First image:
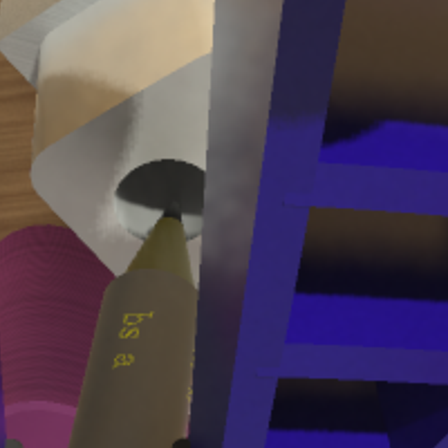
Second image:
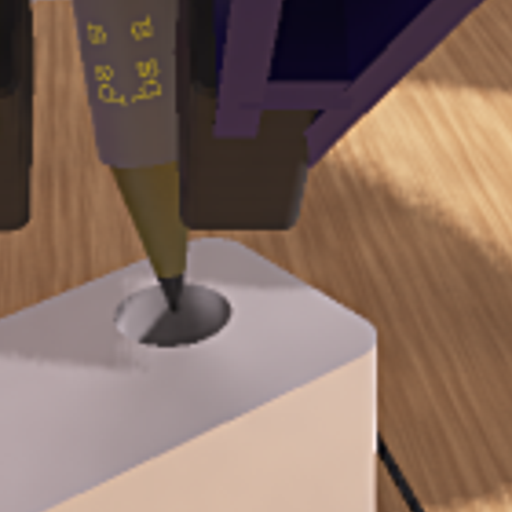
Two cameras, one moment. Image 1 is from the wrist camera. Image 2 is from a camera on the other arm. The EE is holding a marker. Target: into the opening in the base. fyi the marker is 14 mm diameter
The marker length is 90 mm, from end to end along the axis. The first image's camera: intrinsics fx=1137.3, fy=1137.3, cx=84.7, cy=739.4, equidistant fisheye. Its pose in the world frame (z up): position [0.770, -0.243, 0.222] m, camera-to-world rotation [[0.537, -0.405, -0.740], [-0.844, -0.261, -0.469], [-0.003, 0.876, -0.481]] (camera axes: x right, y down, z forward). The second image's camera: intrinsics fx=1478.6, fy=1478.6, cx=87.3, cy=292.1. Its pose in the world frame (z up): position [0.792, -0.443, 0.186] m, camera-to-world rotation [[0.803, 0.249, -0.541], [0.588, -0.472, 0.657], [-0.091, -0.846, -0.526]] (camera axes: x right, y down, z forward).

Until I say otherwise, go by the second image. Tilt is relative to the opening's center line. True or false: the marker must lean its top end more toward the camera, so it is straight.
True
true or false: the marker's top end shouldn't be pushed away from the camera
true
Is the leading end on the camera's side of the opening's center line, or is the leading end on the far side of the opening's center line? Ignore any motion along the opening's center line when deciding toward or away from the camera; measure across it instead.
camera's side
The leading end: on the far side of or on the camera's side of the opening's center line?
camera's side
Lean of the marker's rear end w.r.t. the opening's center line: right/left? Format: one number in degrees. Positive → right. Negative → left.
-4
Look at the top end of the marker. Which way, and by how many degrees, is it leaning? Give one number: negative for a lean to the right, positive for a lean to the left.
+4°
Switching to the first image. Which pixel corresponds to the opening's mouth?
(167, 203)
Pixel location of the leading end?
(174, 204)
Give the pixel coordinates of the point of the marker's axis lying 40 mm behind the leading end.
(136, 398)
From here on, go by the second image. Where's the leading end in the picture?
(176, 310)
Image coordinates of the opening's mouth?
(172, 313)
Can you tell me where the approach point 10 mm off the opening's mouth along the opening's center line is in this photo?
(168, 250)
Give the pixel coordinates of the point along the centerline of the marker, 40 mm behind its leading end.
(131, 18)
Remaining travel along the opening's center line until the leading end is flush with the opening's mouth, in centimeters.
0.12 cm
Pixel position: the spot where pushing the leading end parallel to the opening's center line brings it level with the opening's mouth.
(176, 317)
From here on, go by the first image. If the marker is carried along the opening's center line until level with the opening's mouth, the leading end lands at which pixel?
(173, 200)
